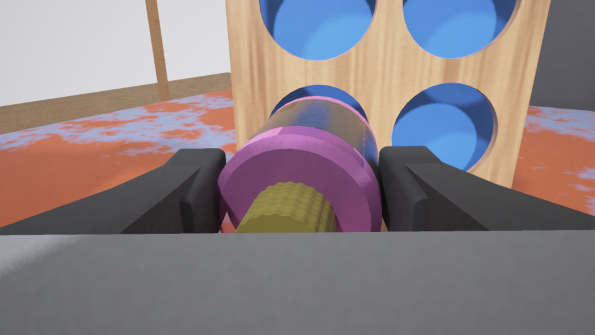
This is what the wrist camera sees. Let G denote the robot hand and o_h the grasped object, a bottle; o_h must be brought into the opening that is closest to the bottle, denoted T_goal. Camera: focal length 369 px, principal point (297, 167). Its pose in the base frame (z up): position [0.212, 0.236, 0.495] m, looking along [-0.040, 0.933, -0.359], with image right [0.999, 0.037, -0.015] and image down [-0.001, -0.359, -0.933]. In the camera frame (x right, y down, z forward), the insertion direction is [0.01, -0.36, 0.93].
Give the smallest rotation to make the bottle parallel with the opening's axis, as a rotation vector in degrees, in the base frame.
[-1, 0, 10]
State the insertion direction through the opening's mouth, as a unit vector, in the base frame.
[-0.03, 1.00, 0.00]
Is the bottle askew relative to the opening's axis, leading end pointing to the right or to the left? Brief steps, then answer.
Leading end at (317, 153)
30 mm back along its center line: (300, 201)
If it were straight, that would be at (324, 199)
The difference has a component of 24.3 px to the left
At about 4.76 px/mm, that's 24.3 / 4.76 = 5.1 mm
Its back end leans asin(5.1 / 30) = 10° that way, so its leading end points to the right
Final answer: Right
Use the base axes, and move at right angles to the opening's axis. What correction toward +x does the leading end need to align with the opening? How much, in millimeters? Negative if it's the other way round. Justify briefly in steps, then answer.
Move to the right ≈ 0.6 mm, along [0.99, 0.03, 0.14]
Move away from the viewer ≈ 0.6 mm, along [0.14, 0.00, -0.99]
x: 0.6 × 0.99 + 0.6 × 0.14 = 0.7 mm
Final answer: +0.7
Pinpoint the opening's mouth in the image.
(317, 137)
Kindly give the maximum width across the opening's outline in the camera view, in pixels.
105
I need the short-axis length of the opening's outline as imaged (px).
100
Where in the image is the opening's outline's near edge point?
(310, 85)
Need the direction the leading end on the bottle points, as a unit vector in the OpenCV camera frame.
[0.18, -0.38, 0.91]
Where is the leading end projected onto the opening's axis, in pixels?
(320, 154)
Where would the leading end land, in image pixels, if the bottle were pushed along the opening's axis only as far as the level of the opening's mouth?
(315, 136)
